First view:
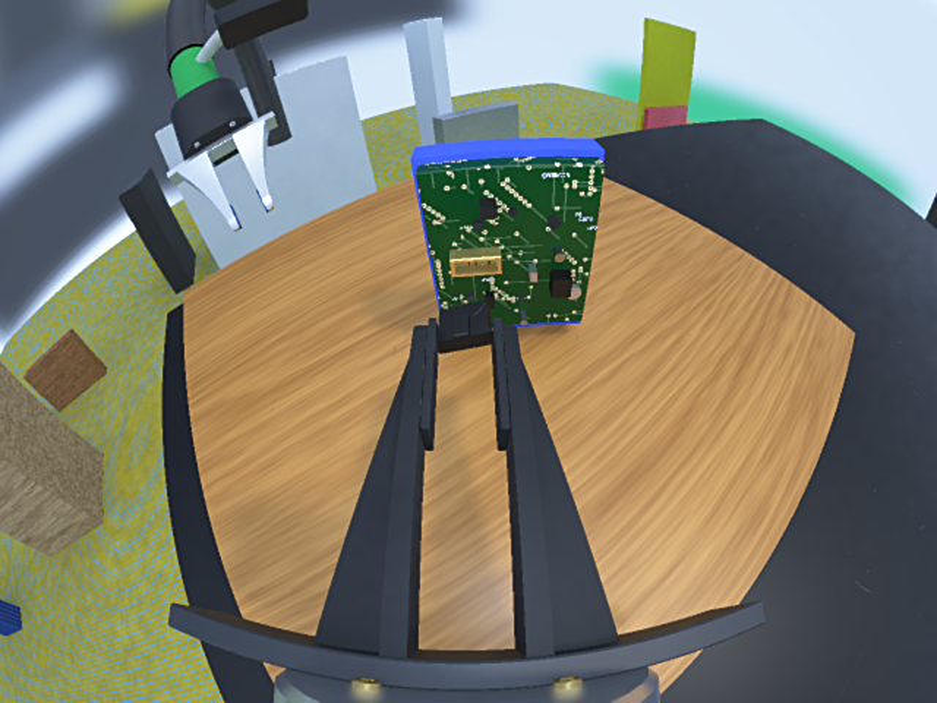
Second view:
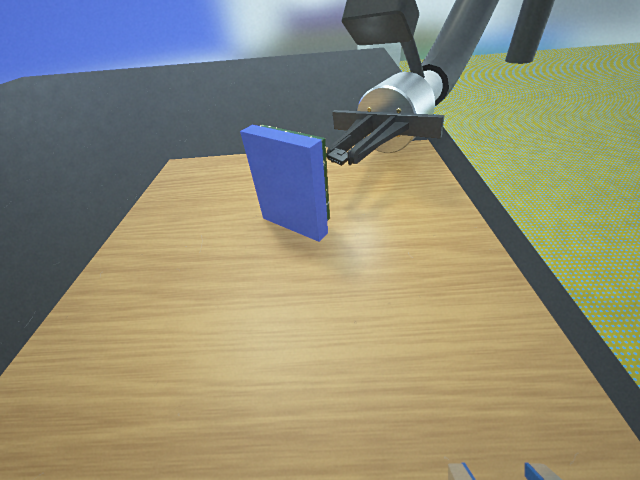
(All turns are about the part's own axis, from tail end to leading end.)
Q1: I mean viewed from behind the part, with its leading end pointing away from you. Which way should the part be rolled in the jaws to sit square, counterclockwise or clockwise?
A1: Clockwise
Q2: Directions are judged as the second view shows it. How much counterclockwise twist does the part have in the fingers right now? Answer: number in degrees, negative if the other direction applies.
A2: -16
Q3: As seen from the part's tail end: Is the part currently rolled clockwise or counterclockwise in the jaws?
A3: Counterclockwise
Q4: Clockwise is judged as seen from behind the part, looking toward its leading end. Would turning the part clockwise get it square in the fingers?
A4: Yes
